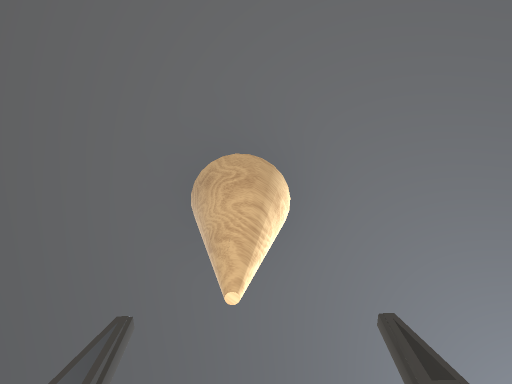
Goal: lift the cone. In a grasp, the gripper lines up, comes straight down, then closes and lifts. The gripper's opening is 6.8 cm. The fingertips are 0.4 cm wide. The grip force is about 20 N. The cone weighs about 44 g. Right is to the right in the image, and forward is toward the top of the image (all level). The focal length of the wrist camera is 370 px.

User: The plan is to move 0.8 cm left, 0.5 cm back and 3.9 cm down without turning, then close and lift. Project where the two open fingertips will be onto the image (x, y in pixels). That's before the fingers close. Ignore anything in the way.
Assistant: [144, 266] and [322, 264]

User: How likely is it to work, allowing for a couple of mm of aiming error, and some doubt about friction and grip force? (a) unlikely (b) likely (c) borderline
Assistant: b

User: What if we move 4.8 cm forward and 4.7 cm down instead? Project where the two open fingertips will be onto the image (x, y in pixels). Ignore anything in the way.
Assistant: [159, 122] and [350, 120]

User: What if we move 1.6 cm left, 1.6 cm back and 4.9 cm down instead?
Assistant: [135, 275] and [298, 273]

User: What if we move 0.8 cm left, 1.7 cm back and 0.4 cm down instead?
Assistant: [117, 358] and [339, 355]

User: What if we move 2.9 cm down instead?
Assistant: [159, 267] and [351, 264]
